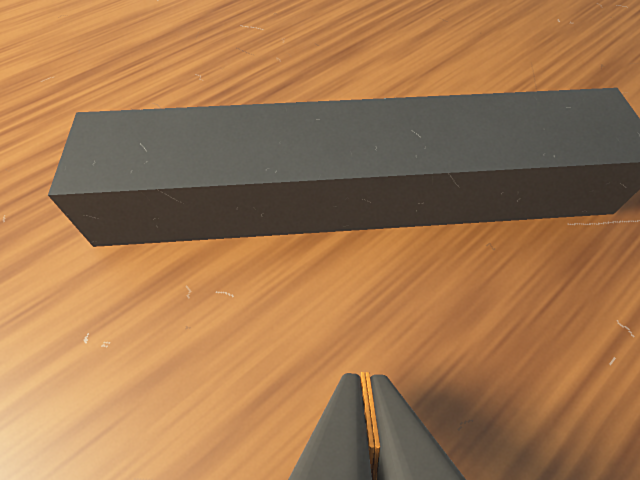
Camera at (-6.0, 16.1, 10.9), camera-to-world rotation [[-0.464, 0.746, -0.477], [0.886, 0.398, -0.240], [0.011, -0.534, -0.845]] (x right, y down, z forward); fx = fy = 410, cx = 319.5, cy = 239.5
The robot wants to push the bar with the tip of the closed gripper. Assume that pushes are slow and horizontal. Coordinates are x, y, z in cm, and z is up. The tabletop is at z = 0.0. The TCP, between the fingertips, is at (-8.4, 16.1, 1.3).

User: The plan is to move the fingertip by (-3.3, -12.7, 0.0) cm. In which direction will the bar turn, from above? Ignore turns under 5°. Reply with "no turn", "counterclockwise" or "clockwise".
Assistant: clockwise

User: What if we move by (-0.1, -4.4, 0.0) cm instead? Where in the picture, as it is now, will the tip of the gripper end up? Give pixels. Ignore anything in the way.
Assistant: (206, 301)

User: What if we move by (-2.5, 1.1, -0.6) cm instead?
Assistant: (441, 327)

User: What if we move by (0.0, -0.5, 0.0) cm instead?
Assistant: (345, 380)

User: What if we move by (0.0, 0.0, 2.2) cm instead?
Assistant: (375, 363)

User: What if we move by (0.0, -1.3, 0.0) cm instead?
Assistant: (311, 362)
